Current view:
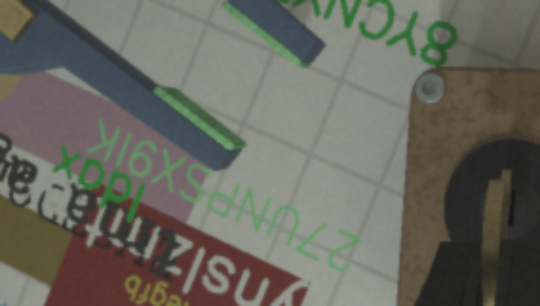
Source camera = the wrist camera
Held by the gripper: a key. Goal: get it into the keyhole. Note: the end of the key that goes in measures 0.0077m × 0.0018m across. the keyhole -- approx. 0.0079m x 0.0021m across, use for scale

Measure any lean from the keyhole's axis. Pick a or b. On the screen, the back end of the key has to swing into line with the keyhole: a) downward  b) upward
b
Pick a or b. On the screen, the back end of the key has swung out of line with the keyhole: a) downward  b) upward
a
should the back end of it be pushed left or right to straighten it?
left
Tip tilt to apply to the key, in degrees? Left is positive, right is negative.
-9°
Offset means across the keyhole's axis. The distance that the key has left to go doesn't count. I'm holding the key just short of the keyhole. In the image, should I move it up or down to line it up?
down
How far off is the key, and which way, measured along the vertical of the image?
6.7 mm toward the top
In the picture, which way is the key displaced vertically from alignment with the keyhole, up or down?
Up
